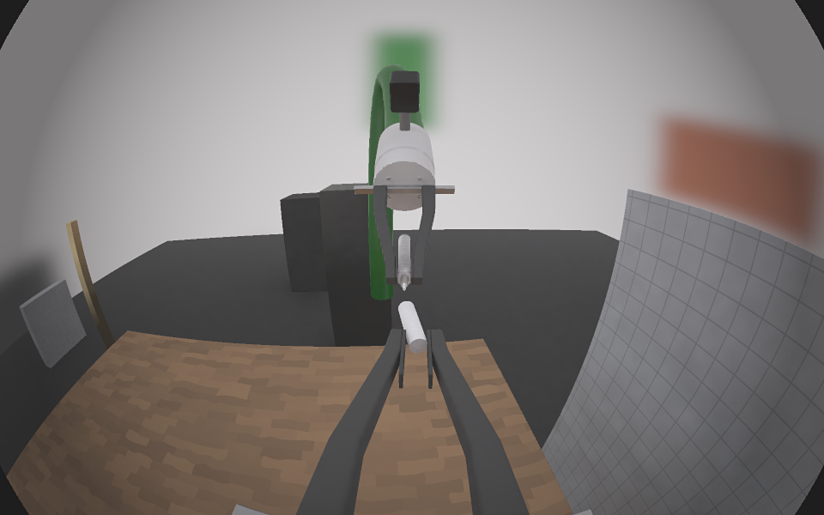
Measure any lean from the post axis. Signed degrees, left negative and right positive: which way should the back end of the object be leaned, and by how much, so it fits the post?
-9.7°

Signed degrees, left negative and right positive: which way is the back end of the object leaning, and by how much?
+9.7°

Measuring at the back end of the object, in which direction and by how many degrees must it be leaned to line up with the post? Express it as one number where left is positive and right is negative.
+9.7°

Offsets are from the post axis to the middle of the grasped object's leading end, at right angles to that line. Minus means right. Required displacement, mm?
1.3 mm
